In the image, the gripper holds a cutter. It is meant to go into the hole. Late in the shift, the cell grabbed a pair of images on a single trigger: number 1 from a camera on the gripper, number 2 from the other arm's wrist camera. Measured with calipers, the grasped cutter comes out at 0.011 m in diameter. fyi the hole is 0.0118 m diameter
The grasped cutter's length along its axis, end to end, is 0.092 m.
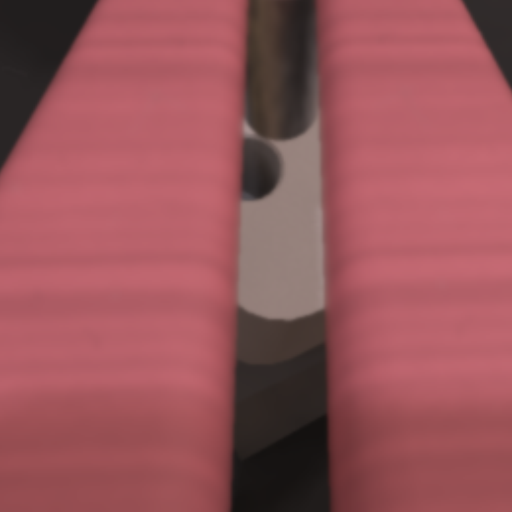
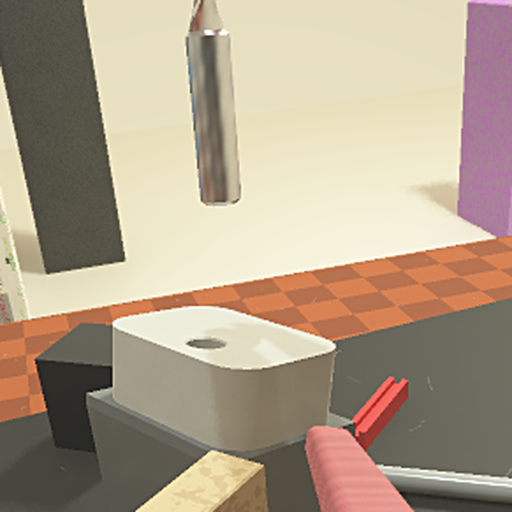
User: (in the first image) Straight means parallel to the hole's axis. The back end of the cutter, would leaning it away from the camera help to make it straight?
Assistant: Yes
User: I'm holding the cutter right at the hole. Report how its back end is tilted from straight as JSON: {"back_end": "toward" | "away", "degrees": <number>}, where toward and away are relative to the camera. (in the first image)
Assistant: {"back_end": "toward", "degrees": 3}
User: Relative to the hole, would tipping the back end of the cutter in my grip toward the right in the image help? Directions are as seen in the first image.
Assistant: Yes
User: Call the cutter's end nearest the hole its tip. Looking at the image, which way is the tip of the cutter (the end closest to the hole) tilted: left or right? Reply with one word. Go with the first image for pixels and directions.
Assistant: right
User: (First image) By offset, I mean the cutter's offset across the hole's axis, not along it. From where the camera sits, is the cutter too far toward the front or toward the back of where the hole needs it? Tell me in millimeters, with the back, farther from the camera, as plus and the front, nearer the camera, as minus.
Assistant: -9 mm
